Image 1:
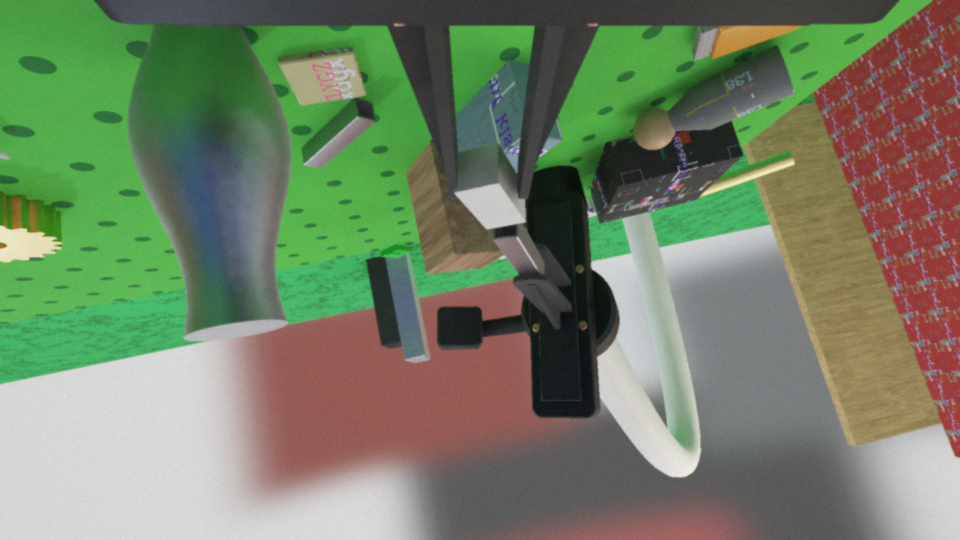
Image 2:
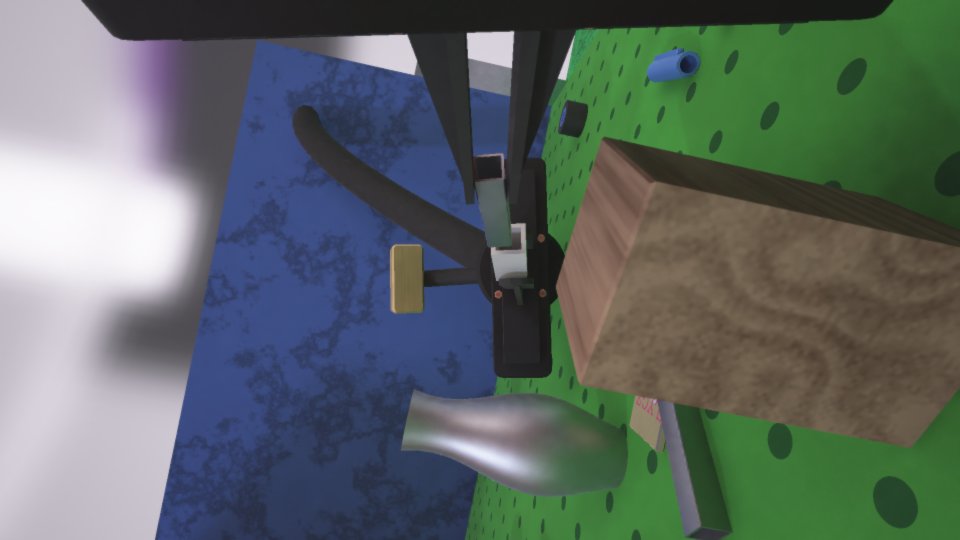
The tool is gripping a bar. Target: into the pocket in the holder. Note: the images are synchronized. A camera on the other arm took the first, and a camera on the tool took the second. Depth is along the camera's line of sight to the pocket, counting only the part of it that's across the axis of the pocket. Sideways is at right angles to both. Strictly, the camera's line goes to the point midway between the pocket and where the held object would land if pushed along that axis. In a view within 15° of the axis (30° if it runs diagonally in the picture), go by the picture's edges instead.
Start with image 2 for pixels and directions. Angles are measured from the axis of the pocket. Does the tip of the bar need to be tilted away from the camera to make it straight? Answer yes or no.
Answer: no

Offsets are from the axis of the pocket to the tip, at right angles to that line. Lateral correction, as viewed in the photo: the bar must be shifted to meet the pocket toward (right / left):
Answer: Right

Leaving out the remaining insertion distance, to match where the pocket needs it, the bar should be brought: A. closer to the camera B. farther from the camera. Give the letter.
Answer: B

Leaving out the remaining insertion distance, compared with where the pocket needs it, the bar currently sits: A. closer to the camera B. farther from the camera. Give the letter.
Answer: A

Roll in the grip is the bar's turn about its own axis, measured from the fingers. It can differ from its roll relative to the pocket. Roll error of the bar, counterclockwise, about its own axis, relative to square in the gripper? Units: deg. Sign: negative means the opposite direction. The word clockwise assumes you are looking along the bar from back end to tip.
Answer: 0
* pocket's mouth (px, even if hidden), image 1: [505, 207]
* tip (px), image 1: [505, 226]
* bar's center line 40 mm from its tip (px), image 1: [529, 264]
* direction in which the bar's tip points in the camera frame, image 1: [-0.32, -0.34, -0.88]
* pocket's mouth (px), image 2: [508, 238]
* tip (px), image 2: [499, 235]
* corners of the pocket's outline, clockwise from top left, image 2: [495, 228], [520, 227], [521, 249], [495, 250]
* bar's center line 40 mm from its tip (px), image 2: [491, 183]
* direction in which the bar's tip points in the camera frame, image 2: [0.11, 0.37, 0.92]
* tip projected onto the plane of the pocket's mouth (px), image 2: [501, 245]
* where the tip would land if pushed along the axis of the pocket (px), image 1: [496, 216]

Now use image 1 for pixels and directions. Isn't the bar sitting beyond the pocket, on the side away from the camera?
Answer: No
